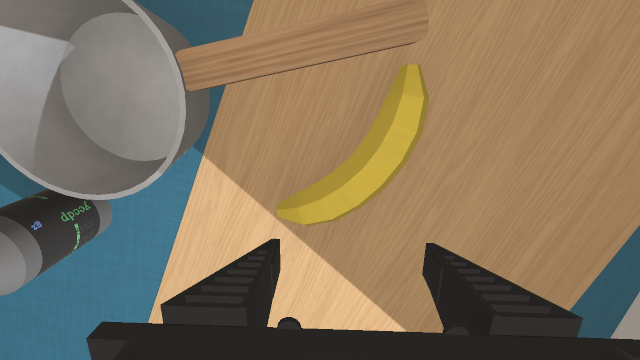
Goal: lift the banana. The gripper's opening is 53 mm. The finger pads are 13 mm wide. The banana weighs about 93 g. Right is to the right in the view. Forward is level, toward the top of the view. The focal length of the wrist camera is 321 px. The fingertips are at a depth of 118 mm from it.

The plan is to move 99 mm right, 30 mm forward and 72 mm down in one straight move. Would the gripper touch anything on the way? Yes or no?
No

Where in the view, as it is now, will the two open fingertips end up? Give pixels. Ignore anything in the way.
(477, 139) and (575, 141)

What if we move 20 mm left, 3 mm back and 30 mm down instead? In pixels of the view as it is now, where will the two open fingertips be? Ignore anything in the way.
(246, 226) and (360, 229)

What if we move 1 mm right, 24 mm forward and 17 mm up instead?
(273, 211) and (453, 216)
